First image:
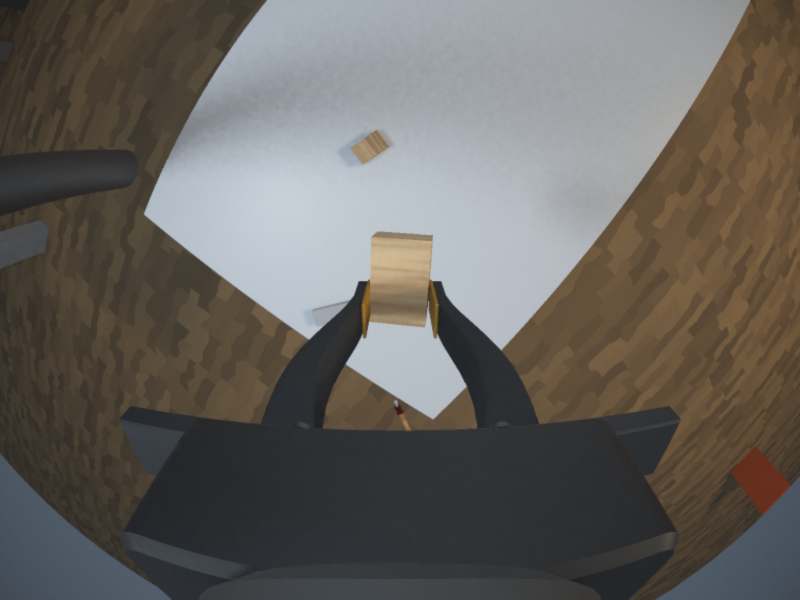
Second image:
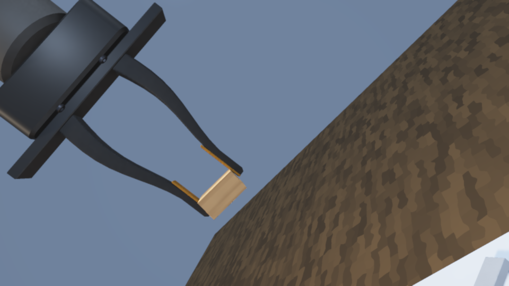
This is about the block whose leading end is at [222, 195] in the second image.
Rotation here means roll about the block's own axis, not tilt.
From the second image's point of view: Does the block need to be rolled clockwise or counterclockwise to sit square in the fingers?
Counterclockwise
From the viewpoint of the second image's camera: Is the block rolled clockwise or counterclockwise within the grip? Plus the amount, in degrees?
Clockwise, 8 degrees
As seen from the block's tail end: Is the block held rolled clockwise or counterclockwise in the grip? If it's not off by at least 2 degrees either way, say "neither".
Counterclockwise
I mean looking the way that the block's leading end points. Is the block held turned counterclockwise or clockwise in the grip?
Counterclockwise
